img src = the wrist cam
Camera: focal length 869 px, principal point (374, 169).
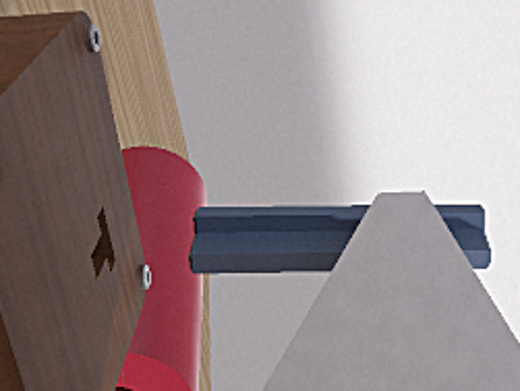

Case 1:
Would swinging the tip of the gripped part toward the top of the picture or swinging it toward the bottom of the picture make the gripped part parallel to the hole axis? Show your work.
Tip at (192, 248)
50 mm back along its center line: (465, 244)
If it were straight, that would be at (465, 226)
The difference has a component of 17.1 px toward the bottom of the picture
At about 5.44 px/mm, that's 17.1 / 5.44 = 3.1 mm
Its tail end leans asin(3.1 / 50) = 4° that way, so its tip points toward the top of the picture
Answer: Down
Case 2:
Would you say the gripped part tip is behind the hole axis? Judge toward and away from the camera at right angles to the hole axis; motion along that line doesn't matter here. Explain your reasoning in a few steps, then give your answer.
Tip at (192, 248), hole at (101, 250)
Gap along the axis ≈ 15.5 mm
Pushed straight in, it lands at (108, 254)
Its miss has a component of 5.9 px away from the viewer
Scale that way ≈ 1.68 px/mm
Offset = 5.9 / 1.68 = 3.5 mm
Answer: Yes
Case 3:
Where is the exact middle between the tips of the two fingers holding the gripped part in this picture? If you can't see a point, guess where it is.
(403, 233)
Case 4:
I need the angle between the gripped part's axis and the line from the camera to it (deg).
81
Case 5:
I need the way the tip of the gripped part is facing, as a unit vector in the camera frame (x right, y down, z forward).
[-1.00, 0.01, -0.05]
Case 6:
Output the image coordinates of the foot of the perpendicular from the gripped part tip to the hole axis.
(188, 243)
